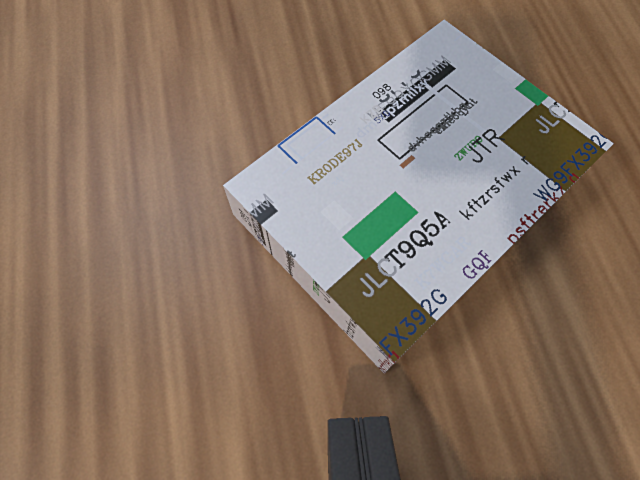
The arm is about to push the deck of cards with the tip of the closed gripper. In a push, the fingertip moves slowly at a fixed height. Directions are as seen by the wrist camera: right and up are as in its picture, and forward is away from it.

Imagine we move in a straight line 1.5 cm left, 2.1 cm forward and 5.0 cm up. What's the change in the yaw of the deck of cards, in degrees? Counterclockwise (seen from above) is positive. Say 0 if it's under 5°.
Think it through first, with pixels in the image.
The push goes from (357, 444) to (298, 231).
In the image, it goes mostly up.
The center of mass is at (416, 180). Projected to the push's height, it's at (419, 172).
The push's line passes left of the center of mass.
Pushing up, left of the center of mass, turns it clockwise.
Answer: -15
